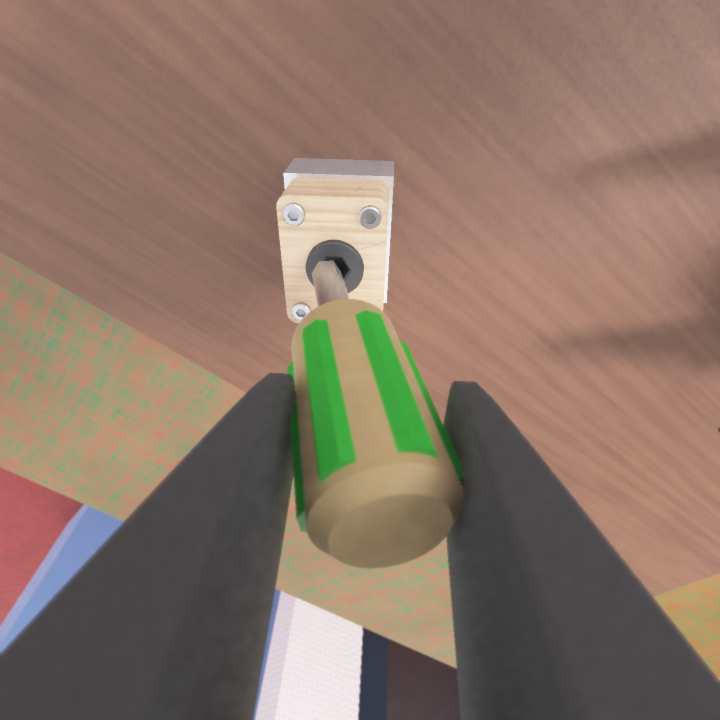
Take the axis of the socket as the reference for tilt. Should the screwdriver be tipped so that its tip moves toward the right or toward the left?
Its tip should move toward the right.
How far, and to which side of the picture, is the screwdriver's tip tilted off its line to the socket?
13° to the left
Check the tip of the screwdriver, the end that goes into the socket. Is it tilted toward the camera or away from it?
Away from it
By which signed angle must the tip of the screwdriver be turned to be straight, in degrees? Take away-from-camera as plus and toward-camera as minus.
-4°
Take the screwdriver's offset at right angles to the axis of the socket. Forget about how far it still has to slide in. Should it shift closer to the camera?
No
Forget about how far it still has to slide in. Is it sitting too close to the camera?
Yes
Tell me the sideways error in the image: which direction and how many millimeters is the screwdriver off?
Left, 2.4 mm
